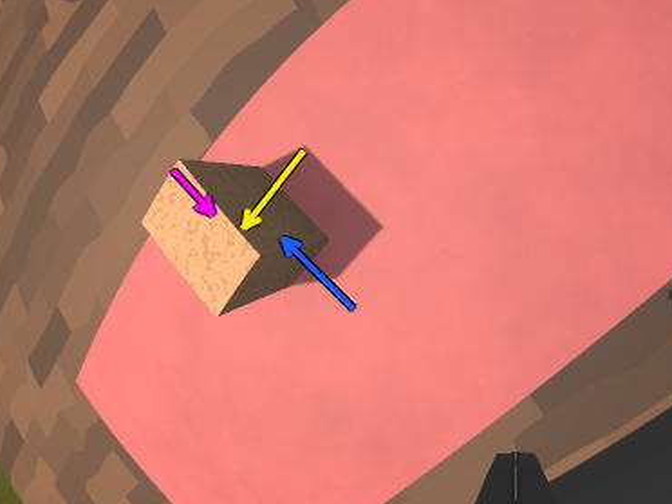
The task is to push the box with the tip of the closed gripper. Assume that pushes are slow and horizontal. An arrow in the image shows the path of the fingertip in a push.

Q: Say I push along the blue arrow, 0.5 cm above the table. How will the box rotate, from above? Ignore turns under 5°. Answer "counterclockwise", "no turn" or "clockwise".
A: no turn
